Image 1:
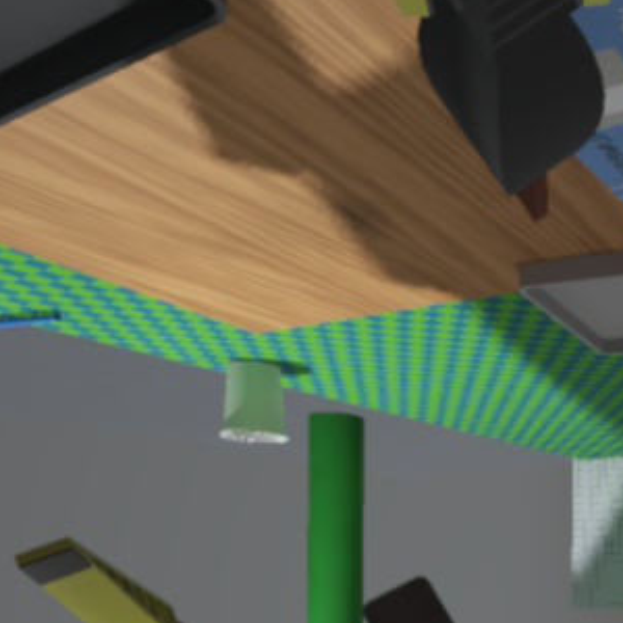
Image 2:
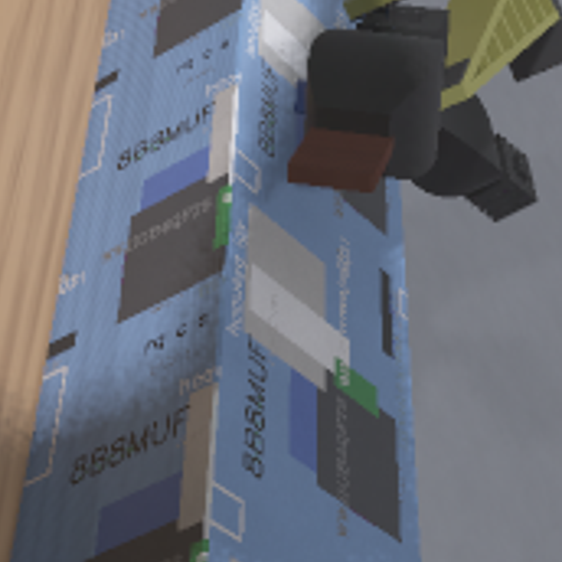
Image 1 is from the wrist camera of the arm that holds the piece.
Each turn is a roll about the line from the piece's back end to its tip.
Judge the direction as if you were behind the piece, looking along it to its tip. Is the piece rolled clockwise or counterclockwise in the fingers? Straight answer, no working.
counterclockwise

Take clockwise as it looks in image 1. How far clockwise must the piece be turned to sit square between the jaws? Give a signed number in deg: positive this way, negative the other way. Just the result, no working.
30

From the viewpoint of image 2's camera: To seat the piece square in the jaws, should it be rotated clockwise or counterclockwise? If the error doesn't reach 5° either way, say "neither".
counterclockwise

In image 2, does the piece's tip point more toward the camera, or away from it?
toward

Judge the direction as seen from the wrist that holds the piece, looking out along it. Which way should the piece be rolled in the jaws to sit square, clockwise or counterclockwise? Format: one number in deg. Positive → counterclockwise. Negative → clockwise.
-30
